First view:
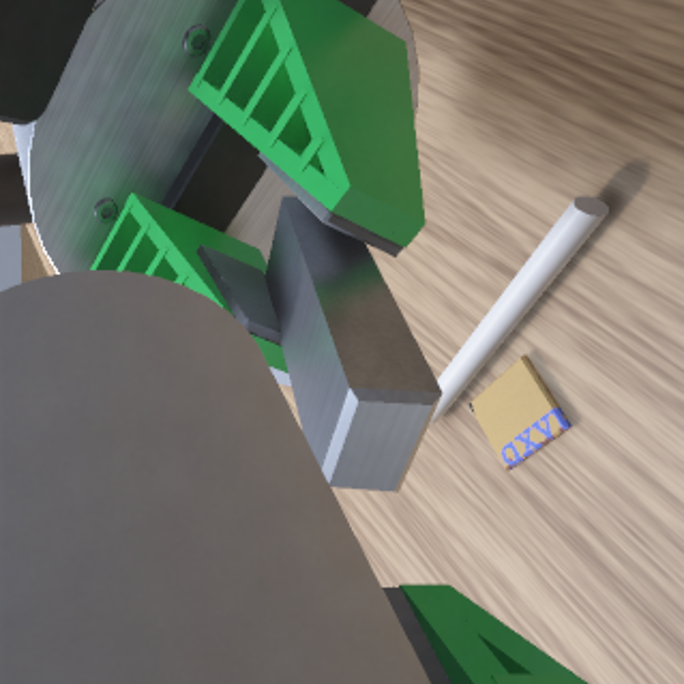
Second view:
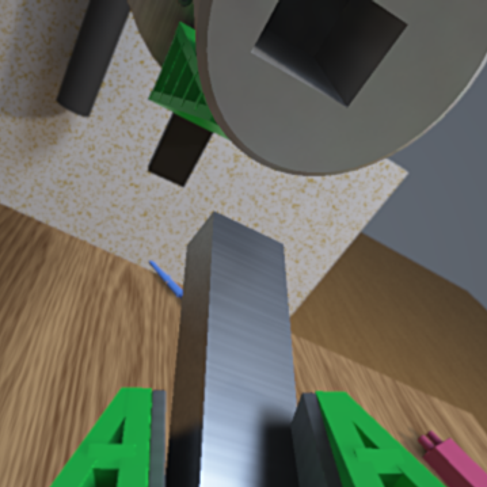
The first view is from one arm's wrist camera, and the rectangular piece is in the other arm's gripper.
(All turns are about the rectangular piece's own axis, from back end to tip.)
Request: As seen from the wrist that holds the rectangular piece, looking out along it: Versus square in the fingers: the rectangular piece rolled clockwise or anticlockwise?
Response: Clockwise

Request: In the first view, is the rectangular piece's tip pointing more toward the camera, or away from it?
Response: Toward
